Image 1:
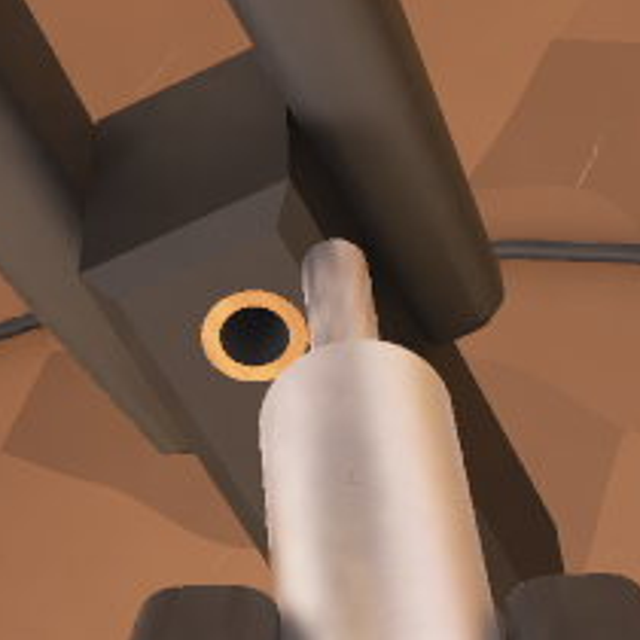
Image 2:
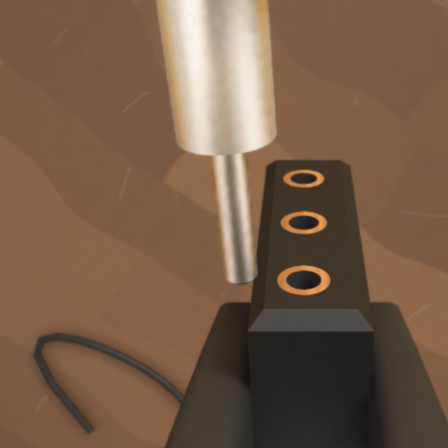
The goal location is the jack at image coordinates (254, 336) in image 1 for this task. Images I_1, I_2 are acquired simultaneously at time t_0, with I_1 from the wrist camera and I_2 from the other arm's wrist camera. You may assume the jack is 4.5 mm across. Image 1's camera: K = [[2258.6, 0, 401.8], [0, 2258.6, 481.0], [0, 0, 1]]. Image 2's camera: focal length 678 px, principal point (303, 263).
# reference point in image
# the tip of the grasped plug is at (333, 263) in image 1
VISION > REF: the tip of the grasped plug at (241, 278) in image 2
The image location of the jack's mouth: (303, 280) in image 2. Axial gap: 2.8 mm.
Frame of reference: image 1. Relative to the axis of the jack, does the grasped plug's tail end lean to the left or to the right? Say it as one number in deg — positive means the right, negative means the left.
2.1
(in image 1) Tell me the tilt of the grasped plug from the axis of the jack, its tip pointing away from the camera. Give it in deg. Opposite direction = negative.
0.9
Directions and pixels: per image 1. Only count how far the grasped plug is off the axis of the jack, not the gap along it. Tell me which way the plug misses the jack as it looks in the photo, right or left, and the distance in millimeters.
Right, 5.1 millimeters
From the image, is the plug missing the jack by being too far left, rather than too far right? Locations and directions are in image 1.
No
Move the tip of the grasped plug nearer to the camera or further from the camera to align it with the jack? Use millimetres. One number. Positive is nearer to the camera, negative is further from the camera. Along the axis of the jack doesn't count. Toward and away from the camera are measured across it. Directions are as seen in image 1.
-6.7
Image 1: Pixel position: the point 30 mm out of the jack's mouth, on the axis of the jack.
(256, 632)
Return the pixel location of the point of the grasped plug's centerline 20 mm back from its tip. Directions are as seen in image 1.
(359, 442)
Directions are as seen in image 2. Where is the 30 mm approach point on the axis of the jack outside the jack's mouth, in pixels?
(303, 37)
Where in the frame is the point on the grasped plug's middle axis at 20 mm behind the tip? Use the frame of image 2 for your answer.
(224, 117)
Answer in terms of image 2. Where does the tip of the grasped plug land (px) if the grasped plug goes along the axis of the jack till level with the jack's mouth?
(242, 297)
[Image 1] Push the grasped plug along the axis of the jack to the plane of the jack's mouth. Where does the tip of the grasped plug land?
(332, 241)
